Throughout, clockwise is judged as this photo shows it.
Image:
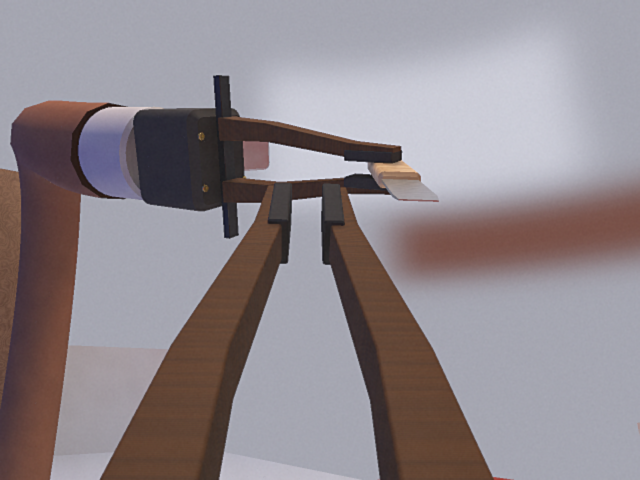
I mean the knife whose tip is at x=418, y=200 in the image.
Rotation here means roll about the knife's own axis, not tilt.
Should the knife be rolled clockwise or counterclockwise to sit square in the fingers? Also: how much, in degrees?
counterclockwise, 3°
